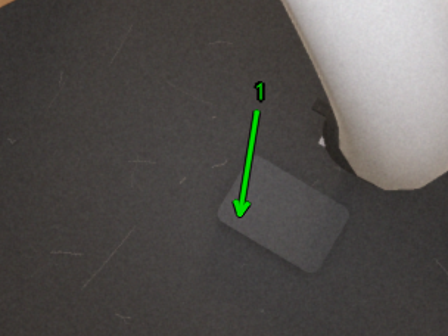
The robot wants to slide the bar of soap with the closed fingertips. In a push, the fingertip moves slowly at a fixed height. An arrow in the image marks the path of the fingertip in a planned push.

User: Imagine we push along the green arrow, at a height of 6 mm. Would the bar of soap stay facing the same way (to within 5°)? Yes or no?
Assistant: No

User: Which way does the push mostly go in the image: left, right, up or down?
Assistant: down

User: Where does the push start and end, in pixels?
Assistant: From (256, 112) to (239, 214)
